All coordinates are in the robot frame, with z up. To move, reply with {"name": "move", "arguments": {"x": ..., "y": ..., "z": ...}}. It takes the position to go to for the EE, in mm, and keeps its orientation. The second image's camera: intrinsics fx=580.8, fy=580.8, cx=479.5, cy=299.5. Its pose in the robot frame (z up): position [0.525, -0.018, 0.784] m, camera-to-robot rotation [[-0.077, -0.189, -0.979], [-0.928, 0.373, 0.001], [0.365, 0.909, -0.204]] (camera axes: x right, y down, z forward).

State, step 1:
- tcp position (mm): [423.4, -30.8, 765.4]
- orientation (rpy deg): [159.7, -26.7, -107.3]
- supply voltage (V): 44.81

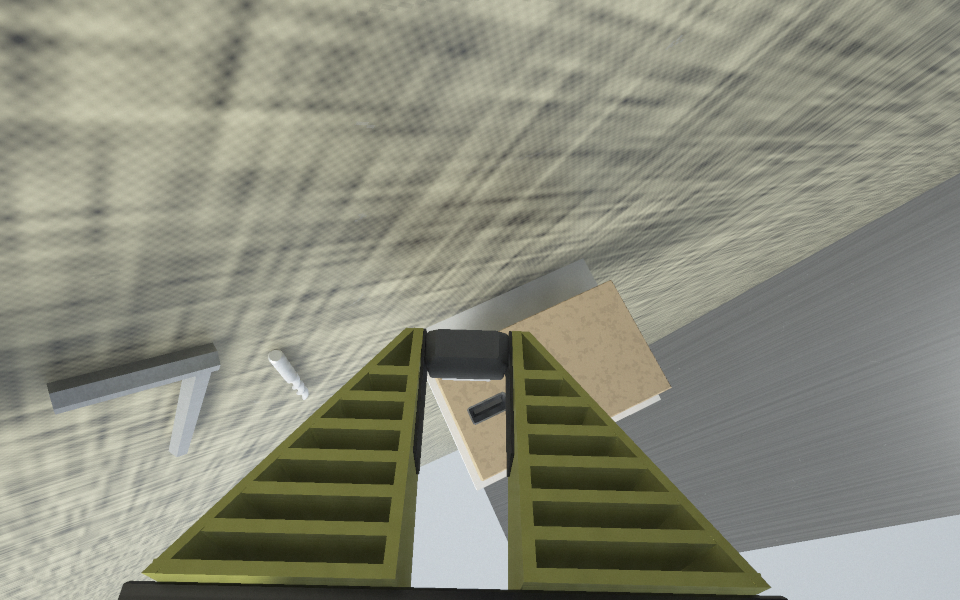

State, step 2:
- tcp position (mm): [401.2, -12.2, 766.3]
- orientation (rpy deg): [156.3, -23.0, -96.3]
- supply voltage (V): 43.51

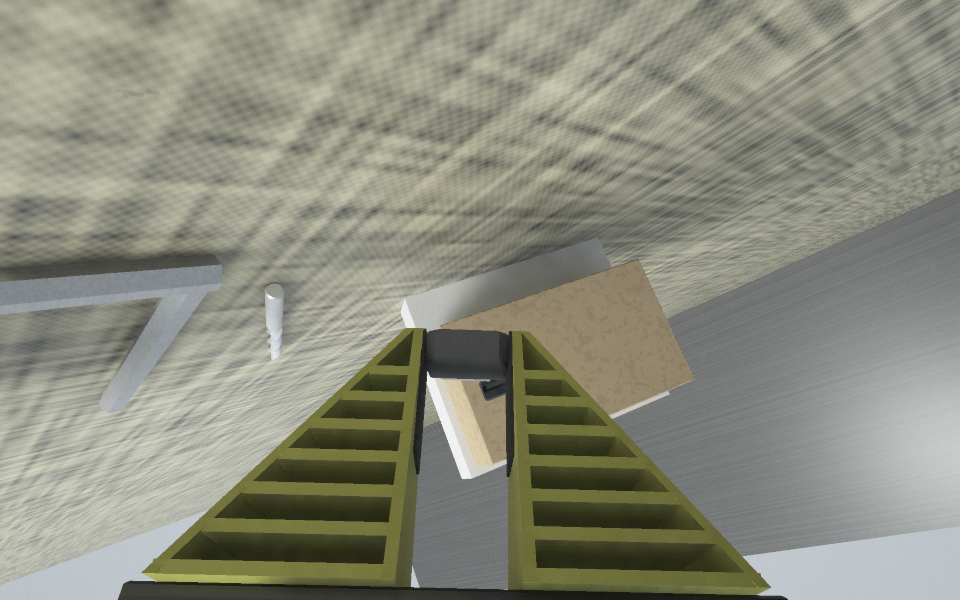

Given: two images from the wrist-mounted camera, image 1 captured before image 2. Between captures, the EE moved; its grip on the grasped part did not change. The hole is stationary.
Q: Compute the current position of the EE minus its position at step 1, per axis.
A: [-22.2, 18.6, 0.9]
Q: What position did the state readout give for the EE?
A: [401.2, -12.2, 766.3]
